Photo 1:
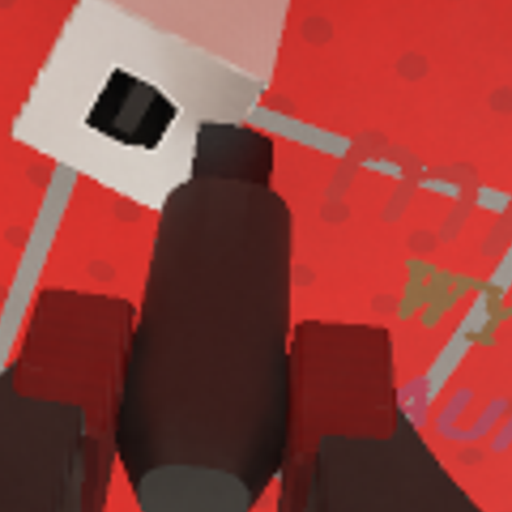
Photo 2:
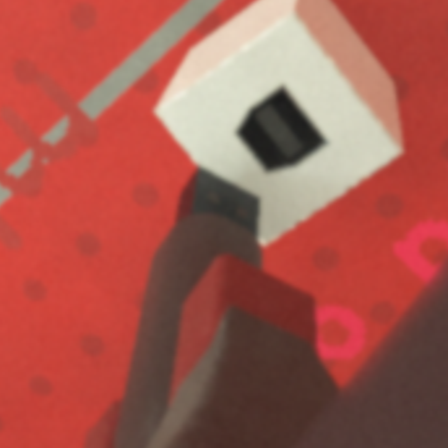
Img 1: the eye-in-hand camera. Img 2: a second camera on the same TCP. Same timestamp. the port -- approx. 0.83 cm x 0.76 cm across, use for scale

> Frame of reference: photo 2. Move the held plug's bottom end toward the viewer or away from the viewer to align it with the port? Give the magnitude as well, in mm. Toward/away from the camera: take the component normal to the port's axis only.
toward, 9.5 mm

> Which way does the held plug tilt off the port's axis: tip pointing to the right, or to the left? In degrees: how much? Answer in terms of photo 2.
left, 5°

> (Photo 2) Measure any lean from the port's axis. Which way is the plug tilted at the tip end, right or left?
Left

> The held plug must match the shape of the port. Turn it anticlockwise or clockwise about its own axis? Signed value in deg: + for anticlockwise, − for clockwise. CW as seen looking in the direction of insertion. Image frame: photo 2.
-21

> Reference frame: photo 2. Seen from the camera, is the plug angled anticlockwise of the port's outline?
Yes

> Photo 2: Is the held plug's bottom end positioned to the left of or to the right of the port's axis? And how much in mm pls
left, 5.0 mm

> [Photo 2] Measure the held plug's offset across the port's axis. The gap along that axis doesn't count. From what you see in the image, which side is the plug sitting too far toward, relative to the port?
The left

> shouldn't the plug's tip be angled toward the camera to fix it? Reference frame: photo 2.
no

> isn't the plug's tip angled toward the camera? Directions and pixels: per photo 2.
yes

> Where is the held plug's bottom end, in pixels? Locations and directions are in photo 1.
[233, 159]

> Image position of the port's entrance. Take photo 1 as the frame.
[132, 112]

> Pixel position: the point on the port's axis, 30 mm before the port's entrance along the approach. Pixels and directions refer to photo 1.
[52, 313]

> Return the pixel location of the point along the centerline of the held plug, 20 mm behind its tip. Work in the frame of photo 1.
[219, 274]

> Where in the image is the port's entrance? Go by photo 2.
[278, 133]

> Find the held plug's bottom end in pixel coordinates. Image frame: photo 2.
[213, 203]

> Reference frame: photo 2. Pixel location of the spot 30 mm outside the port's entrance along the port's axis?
[256, 241]

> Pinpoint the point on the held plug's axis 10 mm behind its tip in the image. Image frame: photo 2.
[208, 249]

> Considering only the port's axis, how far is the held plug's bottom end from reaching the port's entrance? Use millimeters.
2.2 mm

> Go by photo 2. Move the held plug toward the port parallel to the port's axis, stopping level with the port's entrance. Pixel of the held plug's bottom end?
[216, 196]

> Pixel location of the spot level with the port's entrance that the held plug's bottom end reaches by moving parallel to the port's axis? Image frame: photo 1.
[236, 146]
